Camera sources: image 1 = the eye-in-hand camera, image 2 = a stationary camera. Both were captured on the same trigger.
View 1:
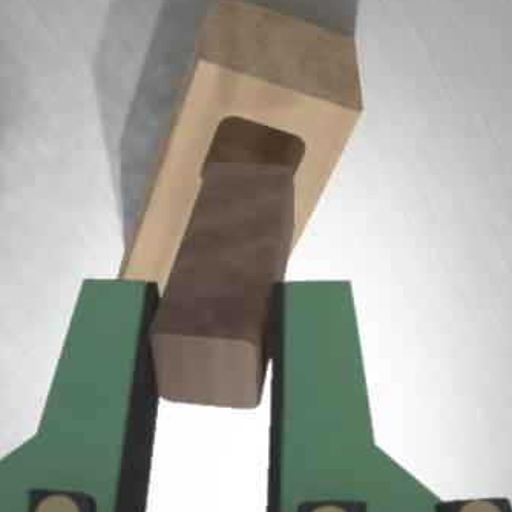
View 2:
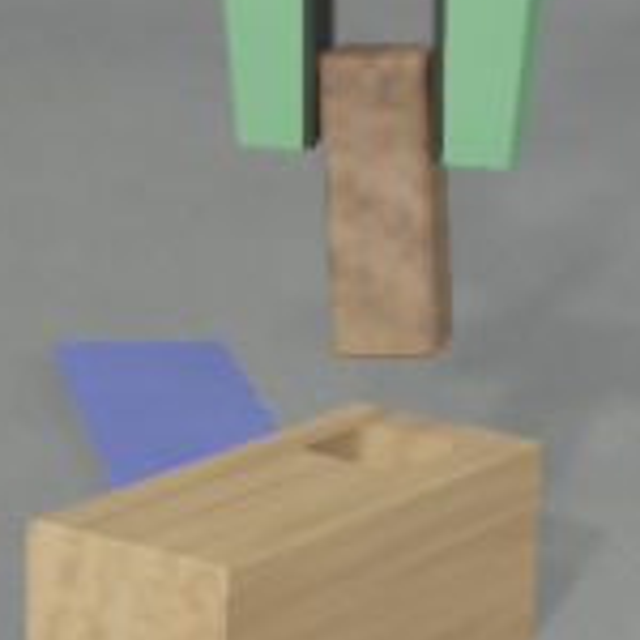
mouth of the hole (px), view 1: (252, 161)
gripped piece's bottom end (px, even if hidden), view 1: (251, 198)
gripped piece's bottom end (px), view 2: (393, 347)
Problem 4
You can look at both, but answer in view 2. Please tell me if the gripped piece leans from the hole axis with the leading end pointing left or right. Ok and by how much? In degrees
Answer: right, 4°
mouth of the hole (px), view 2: (382, 447)
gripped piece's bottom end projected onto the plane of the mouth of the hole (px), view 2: (389, 444)
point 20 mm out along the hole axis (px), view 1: (244, 237)
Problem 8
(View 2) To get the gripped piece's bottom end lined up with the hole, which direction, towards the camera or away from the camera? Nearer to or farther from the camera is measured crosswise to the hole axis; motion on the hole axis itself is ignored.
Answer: towards
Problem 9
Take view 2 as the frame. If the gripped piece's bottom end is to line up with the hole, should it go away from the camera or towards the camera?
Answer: towards
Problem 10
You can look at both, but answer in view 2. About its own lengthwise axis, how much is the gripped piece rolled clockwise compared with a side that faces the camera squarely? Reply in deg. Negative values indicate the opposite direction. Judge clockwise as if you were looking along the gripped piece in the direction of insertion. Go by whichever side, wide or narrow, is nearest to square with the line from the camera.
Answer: +12
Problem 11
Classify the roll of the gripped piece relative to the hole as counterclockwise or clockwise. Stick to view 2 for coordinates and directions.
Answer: counterclockwise
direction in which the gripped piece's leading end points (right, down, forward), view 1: [0.20, -0.47, 0.86]
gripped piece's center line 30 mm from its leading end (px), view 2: (383, 105)
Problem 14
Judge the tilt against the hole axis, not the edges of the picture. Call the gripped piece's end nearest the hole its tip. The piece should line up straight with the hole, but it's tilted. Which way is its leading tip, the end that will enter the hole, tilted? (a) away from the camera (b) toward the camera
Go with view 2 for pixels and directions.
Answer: b
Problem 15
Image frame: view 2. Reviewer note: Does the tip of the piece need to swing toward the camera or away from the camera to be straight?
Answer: The tip needs to swing 3° away from the camera.
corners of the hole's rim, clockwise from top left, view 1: (223, 111), (311, 139), (279, 208), (195, 182)
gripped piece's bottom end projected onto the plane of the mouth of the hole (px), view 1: (255, 153)
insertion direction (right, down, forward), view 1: [0.11, -0.50, 0.86]
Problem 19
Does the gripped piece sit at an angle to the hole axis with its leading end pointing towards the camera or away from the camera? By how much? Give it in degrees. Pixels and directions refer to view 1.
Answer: away, 1°
